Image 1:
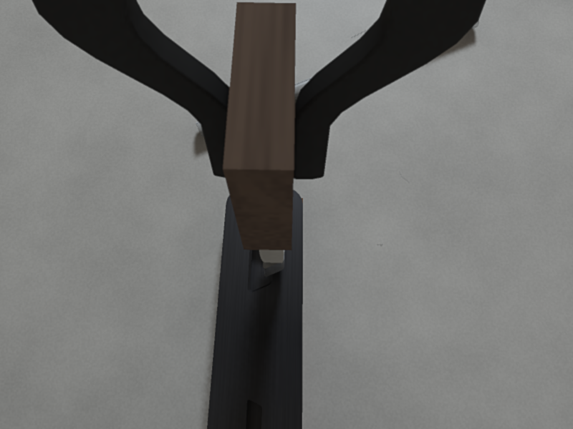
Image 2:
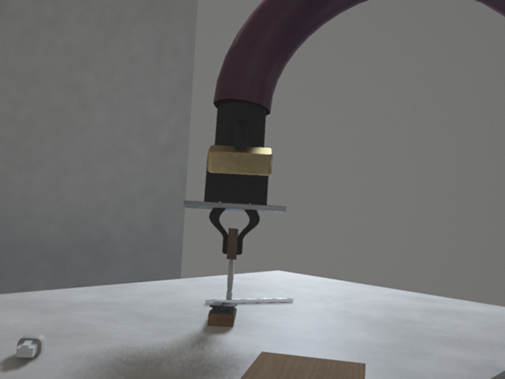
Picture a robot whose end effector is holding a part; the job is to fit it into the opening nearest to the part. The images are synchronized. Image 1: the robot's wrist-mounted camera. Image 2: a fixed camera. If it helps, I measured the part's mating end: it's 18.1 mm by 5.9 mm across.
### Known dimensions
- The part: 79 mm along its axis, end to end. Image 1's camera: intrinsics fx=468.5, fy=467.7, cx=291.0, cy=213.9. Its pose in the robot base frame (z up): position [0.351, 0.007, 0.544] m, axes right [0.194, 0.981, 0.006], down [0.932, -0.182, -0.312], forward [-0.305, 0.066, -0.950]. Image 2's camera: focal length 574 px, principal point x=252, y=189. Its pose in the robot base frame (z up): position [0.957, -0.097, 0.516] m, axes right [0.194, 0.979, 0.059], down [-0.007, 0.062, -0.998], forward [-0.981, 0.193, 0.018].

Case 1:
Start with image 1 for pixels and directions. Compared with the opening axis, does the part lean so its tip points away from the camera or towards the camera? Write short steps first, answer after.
Tip at x=275, y=249
50 mm back along its center line: x=269, y=170
If it were straight, that would be at x=269, y=162
The difference has a component of 8.2 px towards the camera
At about 4.02 px/mm, that's 8.2 / 4.02 = 2.0 mm
Its back end leans asin(2.0 / 50) = 2° that way, so its tip points away from the camera
=> away

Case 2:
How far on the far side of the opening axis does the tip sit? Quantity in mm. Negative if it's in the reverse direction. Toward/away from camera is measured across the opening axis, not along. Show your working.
Image 1: tip at x=275, y=249, opening at x=261, y=261
Image 2: tip at x=229, y=299, opening at x=224, y=303
Let g be the gap along the axis, d the offset away from image 1's camera, and s the offset to the right in image 1
s ≈ 4.8 mm
In image 1 it looks 3.2 mm out along the axis: 0.35 g + 0.94 d - 0.04 s = 3.2
In image 2 it looks 4.4 mm out along the axis: 1.0 g + 0.04 d = 4.4
Solving: g = 4.3 mm, d = 2.0 mm
=> 2.0

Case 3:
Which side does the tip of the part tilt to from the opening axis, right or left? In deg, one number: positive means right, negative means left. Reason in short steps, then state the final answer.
Tip at x=275, y=249
50 mm back along its center line: x=269, y=170
If it were straight, that would be at x=269, y=162
The difference has a component of 1.1 px left
At about 4.71 px/mm, that's 1.1 / 4.71 = 0.2 mm
Its back end leans asin(0.2 / 50) = 0° that way
=> 0
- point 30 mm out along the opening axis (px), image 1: x=255, y=221
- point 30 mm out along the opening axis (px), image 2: x=226, y=276
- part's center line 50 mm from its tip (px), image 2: x=232, y=254
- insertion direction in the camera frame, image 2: [-0.06, 0.99, -0.15]
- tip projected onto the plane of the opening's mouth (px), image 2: x=228, y=303
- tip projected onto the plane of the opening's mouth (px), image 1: x=275, y=254

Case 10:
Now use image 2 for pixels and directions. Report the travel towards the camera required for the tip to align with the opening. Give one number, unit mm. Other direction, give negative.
2.5
